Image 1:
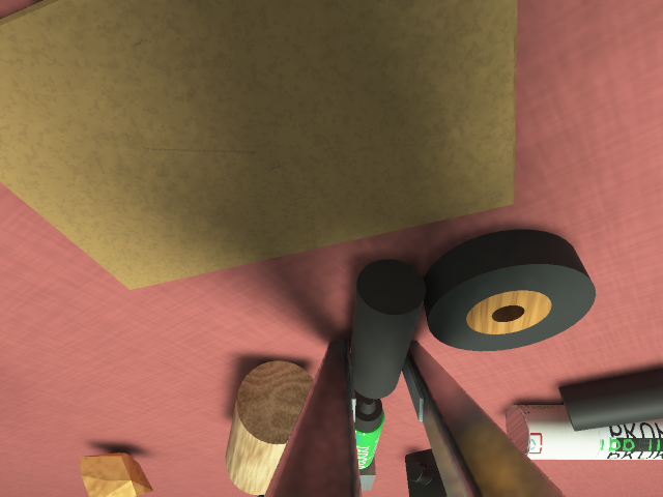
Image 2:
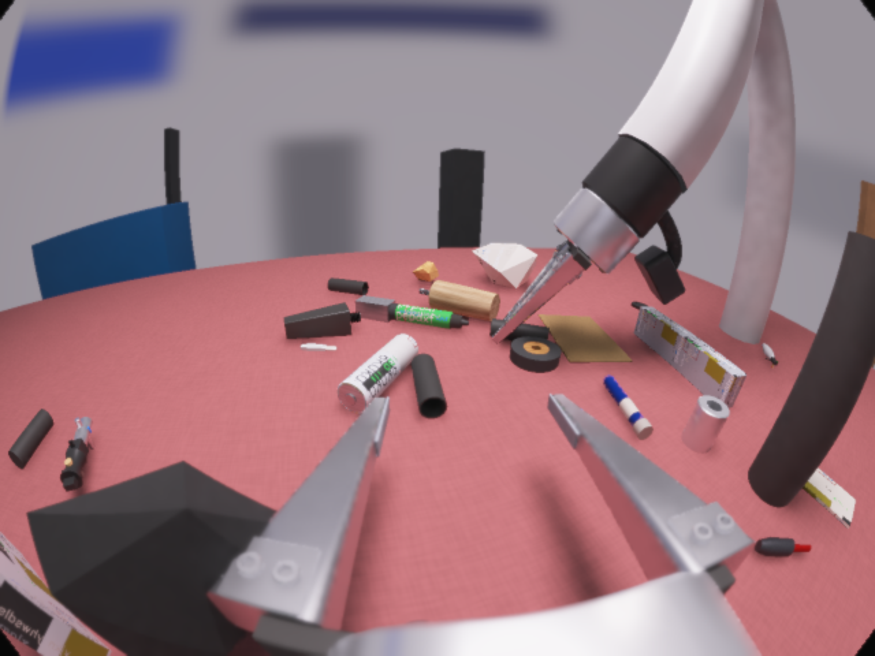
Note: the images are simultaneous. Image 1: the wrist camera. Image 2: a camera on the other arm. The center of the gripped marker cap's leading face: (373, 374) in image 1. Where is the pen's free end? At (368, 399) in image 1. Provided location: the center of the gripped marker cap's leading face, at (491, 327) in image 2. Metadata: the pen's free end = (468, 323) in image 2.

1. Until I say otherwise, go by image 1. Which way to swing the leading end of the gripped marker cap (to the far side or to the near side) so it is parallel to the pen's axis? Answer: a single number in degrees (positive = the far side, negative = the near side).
+0.1
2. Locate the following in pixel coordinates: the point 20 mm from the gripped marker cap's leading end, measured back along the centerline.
(379, 345)
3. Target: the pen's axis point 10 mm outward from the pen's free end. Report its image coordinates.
(370, 388)
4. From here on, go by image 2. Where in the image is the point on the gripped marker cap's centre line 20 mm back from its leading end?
(514, 331)
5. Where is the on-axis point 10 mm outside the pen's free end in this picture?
(479, 325)
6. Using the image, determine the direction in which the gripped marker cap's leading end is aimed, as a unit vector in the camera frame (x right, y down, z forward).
[-0.94, -0.16, 0.29]
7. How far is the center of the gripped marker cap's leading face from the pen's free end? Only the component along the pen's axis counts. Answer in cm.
2.07 cm
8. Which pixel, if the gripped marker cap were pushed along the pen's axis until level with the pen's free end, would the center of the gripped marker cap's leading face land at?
(468, 323)
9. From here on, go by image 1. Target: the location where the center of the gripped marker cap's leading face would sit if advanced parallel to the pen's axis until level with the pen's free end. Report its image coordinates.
(368, 398)
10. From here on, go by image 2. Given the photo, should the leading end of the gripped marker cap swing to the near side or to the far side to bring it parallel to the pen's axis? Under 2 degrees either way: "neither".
neither
